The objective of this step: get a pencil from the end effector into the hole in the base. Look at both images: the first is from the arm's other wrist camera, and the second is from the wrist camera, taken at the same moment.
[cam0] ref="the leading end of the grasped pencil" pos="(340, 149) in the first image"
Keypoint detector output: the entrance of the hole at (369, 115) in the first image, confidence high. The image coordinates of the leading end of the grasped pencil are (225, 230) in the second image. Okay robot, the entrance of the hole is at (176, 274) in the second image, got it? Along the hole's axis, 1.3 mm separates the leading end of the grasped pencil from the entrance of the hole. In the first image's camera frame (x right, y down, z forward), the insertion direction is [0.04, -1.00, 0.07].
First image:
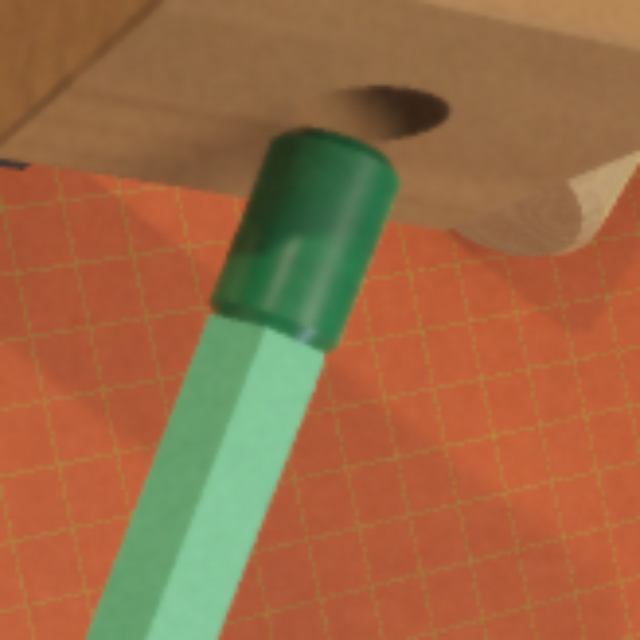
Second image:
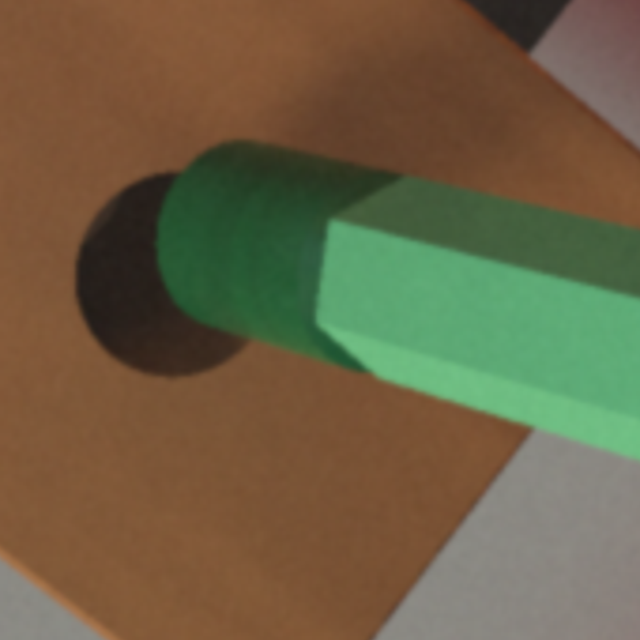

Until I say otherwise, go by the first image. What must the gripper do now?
Swing the pencil's back end 19° right and 2° towards the camera, pivoting on its leading end. Move the pencil 2 mm right and 3 mm towards the camera. Then push it straight in.
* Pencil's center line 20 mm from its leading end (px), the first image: (232, 431)
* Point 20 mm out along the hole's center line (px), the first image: (361, 420)
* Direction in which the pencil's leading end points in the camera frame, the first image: [0.35, -0.93, -0.04]
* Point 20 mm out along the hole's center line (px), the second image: (287, 359)
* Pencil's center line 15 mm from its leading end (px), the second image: (413, 282)
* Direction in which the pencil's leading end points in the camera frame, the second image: [-0.52, -0.04, 0.85]
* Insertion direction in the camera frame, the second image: [-0.21, -0.04, 0.98]
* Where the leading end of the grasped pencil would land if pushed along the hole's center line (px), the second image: (218, 225)
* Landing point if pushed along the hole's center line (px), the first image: (341, 130)
